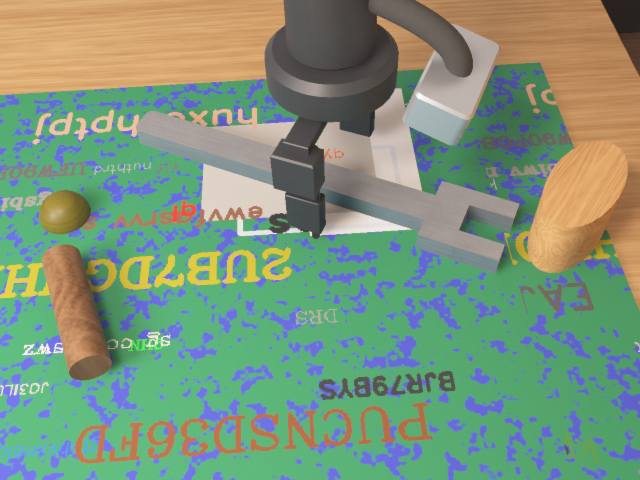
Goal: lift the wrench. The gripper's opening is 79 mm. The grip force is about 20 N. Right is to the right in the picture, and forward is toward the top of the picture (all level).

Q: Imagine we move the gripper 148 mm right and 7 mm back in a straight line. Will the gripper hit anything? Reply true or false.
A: true
